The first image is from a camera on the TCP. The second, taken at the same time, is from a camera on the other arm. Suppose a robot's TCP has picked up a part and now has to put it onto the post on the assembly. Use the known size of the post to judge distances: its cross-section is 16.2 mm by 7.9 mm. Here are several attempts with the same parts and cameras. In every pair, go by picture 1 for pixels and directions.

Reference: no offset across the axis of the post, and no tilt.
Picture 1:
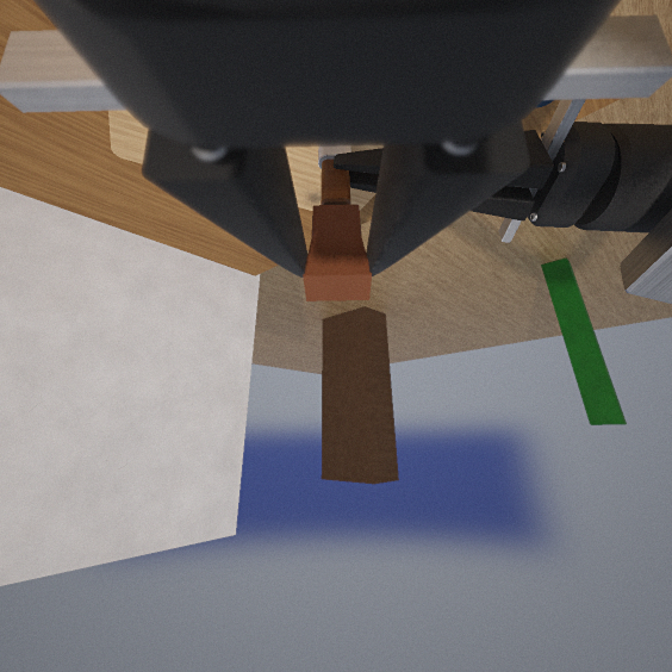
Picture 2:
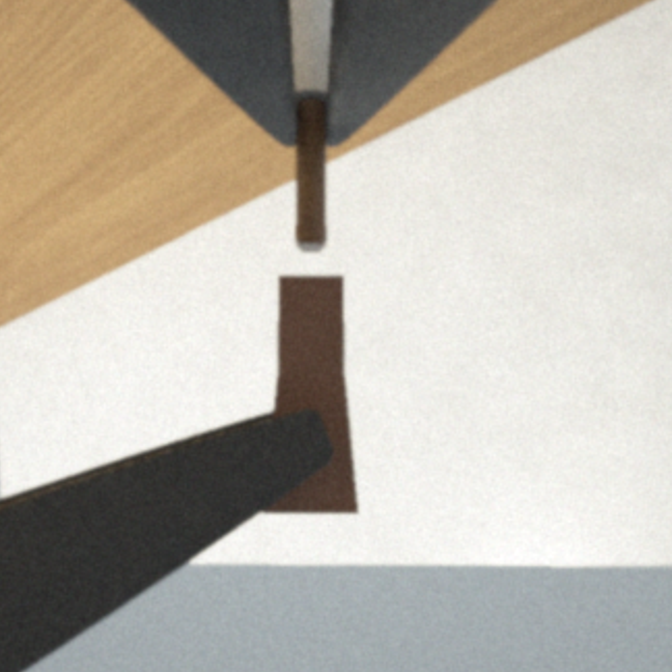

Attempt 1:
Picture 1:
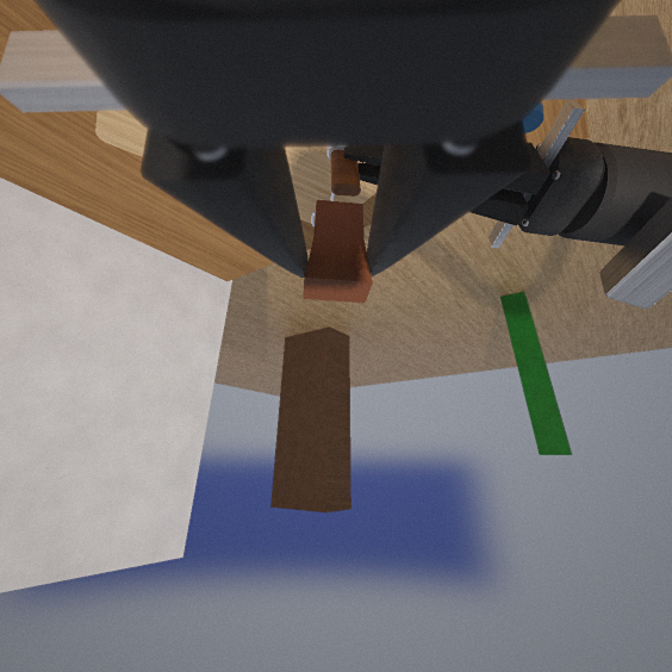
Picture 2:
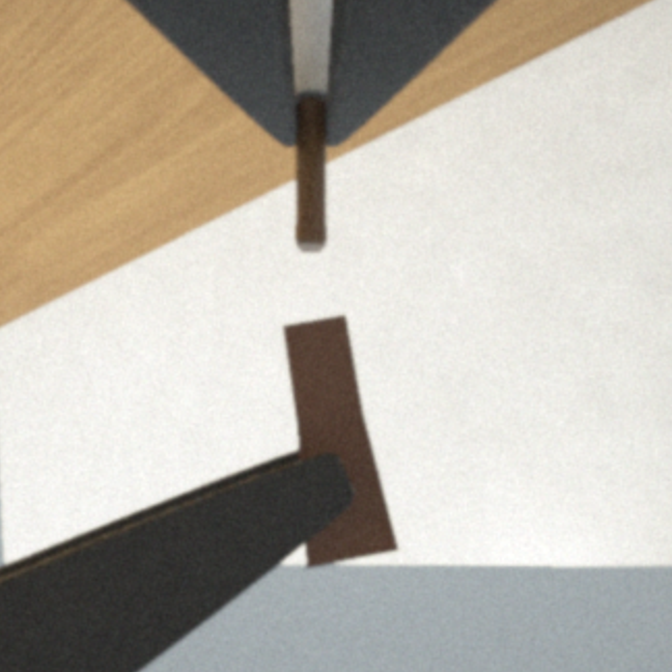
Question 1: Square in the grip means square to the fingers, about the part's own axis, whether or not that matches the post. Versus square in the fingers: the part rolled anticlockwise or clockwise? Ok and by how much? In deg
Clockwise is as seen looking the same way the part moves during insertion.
Clockwise, 7°

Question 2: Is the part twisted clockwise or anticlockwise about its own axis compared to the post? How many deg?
0°

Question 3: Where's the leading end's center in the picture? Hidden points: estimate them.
x=338, y=211

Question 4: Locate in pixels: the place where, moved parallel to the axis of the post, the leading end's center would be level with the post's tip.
x=337, y=191

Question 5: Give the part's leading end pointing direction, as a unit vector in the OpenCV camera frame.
[0.03, -0.82, 0.57]

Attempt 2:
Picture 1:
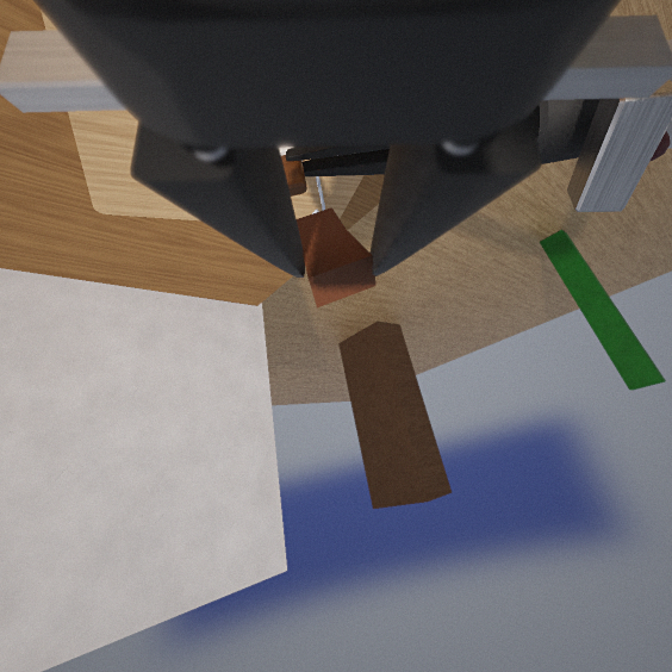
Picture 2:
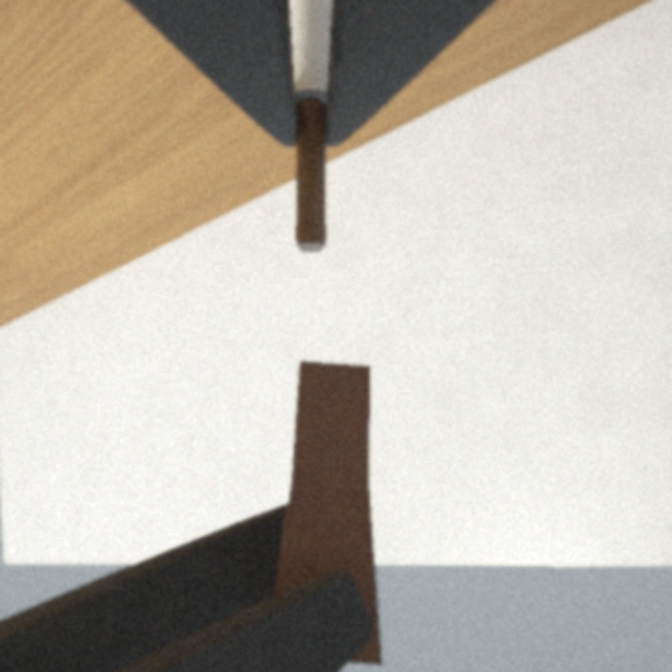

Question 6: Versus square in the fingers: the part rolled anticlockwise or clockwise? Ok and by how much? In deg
Anticlockwise, 8°

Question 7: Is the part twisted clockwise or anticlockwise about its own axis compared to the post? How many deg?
Clockwise, 1°

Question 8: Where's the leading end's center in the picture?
x=314, y=225

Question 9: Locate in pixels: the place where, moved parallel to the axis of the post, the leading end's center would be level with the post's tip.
x=308, y=194

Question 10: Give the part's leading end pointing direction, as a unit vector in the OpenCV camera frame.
[-0.32, -0.60, 0.73]
